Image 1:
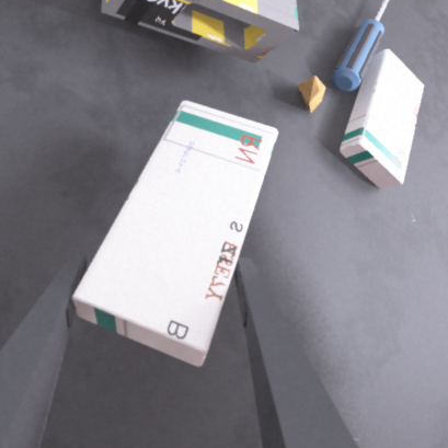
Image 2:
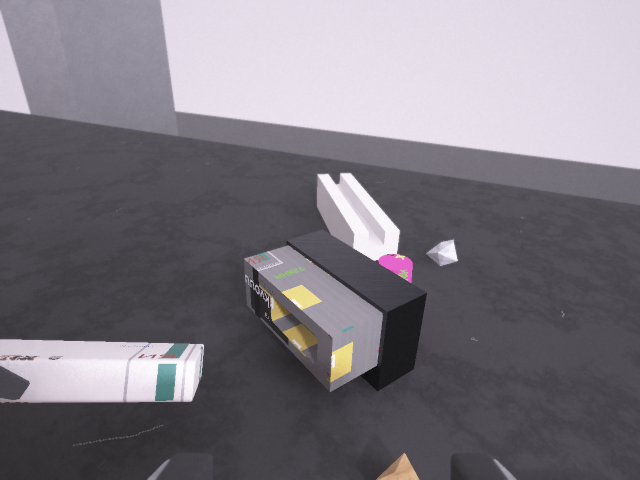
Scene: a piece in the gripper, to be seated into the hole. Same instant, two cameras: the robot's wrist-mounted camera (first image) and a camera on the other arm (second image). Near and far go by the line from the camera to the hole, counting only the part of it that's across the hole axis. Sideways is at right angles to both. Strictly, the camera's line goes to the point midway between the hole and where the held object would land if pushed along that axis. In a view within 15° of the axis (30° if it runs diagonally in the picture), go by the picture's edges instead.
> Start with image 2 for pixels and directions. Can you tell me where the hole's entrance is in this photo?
x=292, y=328

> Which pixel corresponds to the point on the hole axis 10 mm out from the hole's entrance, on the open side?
x=274, y=336

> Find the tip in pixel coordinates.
x=198, y=369

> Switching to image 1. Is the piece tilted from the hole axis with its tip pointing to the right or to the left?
Right

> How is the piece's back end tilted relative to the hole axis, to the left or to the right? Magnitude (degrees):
18 deg left

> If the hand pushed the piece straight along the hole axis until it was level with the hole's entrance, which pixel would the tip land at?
x=223, y=28

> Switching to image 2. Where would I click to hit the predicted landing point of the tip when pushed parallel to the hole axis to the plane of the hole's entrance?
x=293, y=328

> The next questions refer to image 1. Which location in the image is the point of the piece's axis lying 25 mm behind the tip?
x=207, y=172

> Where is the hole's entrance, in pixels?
x=220, y=28

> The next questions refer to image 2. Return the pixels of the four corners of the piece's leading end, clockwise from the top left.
x=204, y=344, x=201, y=375, x=191, y=401, x=195, y=362

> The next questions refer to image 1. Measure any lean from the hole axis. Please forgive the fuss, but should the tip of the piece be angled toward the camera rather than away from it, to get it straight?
Yes

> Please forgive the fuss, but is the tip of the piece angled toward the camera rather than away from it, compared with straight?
No

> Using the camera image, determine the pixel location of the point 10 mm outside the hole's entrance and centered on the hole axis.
x=221, y=47

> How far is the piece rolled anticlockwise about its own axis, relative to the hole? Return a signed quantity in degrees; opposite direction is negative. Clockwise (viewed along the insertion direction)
29

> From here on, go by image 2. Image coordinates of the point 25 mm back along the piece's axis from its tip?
x=133, y=369

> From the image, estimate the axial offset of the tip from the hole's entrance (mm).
46.7

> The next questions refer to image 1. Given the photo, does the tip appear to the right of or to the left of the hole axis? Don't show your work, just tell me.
Right

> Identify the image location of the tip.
x=226, y=126

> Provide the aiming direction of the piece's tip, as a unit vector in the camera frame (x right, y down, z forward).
[0.35, -0.70, 0.62]
